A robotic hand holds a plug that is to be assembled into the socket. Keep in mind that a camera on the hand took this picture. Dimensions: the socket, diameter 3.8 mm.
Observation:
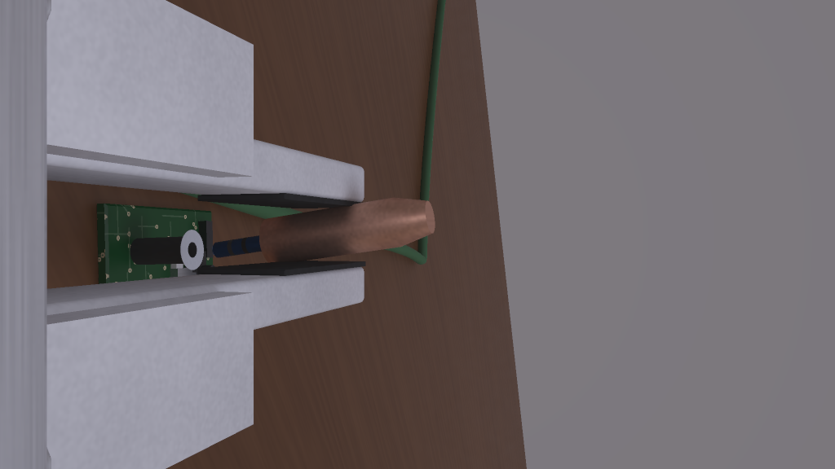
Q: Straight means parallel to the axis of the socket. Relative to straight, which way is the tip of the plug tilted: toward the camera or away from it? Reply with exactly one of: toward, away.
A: away
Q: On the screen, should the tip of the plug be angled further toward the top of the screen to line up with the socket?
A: Yes
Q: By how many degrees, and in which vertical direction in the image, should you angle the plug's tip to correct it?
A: 6° up
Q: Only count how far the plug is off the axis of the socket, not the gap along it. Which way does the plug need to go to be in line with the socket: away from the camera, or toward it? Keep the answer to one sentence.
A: It needs to go away from the camera.
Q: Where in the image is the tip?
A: (215, 250)
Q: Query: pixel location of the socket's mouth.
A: (192, 249)
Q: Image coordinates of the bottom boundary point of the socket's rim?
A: (192, 257)
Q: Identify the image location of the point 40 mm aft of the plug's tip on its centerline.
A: (384, 224)
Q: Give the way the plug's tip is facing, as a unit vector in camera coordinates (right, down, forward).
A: [-0.95, 0.14, 0.28]
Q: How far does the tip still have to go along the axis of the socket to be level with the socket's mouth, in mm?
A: 13.2 mm
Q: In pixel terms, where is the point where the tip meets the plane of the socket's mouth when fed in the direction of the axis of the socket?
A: (162, 251)
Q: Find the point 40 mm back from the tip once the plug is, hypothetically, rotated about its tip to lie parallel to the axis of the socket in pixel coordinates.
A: (388, 245)
